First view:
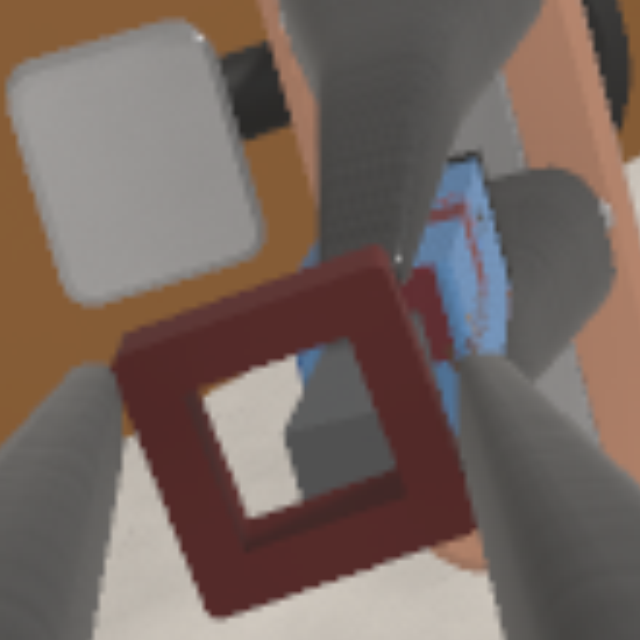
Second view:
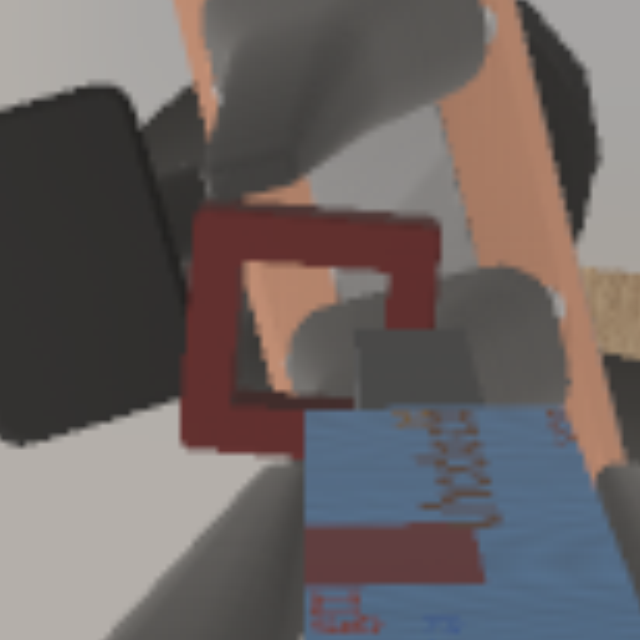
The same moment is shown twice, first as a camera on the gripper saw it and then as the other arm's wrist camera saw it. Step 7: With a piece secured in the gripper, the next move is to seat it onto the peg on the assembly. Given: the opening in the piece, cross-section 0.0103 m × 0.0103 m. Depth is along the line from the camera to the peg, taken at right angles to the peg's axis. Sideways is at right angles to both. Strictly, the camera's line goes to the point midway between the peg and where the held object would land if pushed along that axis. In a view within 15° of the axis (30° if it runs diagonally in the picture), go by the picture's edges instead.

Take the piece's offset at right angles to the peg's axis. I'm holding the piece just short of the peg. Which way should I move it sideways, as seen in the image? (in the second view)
Right.
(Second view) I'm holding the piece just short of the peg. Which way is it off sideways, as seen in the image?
Left.
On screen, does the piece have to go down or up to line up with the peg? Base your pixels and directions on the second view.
Down
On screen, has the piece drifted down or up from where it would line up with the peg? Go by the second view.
Up
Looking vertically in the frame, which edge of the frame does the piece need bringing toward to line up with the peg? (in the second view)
The bottom edge
